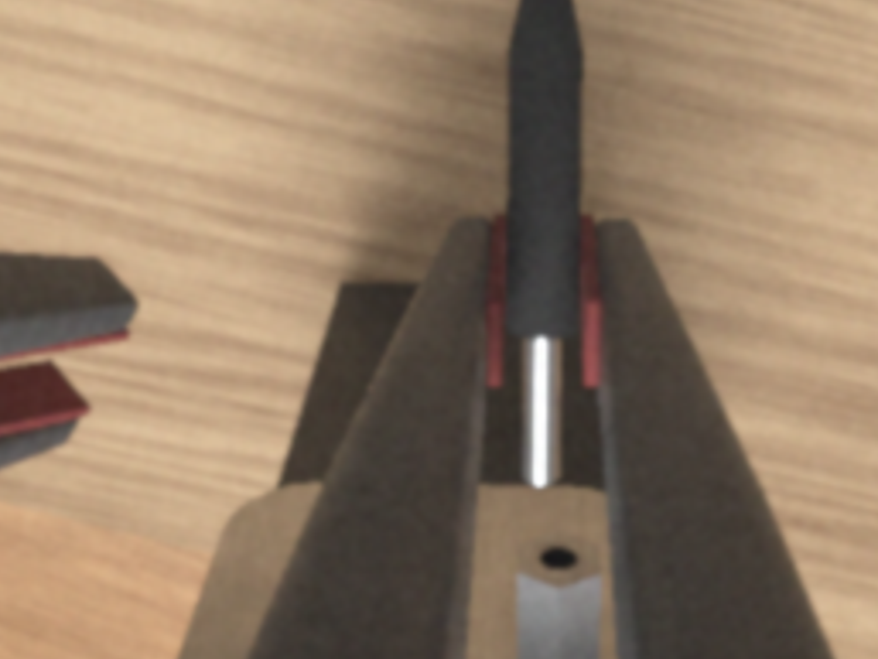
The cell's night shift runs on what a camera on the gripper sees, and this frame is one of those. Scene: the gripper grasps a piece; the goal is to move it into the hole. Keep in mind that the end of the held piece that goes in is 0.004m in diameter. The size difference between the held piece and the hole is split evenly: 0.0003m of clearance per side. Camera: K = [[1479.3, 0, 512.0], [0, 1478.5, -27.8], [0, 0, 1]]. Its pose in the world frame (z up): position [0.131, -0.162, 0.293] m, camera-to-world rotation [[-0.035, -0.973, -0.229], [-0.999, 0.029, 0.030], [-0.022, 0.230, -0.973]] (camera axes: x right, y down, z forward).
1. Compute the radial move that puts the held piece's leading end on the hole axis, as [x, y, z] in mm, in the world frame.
[-0.1, -2.1, 0.2]
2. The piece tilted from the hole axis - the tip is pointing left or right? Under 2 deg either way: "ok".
ok
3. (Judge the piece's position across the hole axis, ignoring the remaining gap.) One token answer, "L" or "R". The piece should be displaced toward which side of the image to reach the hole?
R
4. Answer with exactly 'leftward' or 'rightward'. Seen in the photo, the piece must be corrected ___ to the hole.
rightward
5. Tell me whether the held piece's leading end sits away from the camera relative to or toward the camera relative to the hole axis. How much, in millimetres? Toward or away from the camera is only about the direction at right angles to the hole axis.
0 mm
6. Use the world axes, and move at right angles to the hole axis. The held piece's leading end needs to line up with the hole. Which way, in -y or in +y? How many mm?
-y, 2 mm
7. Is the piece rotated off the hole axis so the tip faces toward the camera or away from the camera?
Toward
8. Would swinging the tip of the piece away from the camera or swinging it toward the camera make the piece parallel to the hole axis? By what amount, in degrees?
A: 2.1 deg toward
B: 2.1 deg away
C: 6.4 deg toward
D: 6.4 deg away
D
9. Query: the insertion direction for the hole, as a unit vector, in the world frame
[-1.00, 0.03, 0.00]
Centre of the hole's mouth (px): (558, 558)
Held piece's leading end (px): (540, 481)
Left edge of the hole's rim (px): (538, 558)
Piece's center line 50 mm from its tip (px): (545, 41)
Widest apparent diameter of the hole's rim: 40 px
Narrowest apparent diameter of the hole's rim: 25 px
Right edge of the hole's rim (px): (578, 559)
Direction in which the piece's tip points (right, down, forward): [-0.01, 0.99, 0.12]
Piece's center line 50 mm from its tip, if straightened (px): (542, 53)
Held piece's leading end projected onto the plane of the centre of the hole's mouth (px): (540, 557)
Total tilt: 6.4 deg
